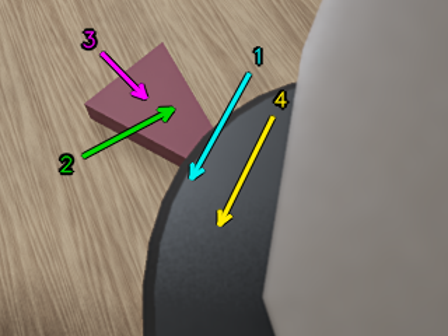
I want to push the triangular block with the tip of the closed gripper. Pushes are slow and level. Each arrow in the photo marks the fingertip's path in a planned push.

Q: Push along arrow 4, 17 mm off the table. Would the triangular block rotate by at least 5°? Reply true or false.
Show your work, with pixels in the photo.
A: The push goes from [272, 117] to [220, 223].
In the photo, it goes mostly down.
The center of mass is at [163, 116].
The push's line passes right of the center of mass.
Pushing down, right of the center of mass, turns it clockwise.
Answer: true
